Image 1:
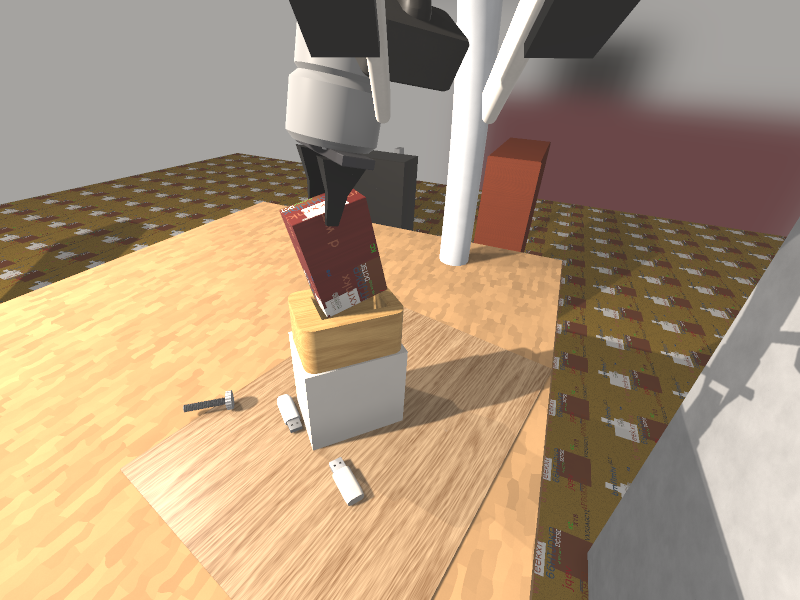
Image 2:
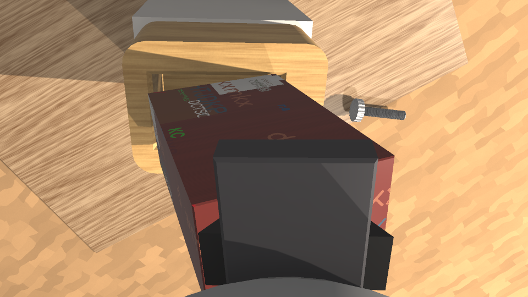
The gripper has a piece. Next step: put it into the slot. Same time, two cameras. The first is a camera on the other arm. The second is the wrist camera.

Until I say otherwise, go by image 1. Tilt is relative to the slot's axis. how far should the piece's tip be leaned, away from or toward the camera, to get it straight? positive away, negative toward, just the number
-6°

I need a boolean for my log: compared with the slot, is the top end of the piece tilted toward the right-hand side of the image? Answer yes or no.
no

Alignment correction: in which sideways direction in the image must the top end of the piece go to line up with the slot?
Right

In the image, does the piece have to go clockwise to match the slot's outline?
Yes.

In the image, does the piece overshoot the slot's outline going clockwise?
No.

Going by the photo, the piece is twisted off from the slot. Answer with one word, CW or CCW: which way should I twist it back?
CW
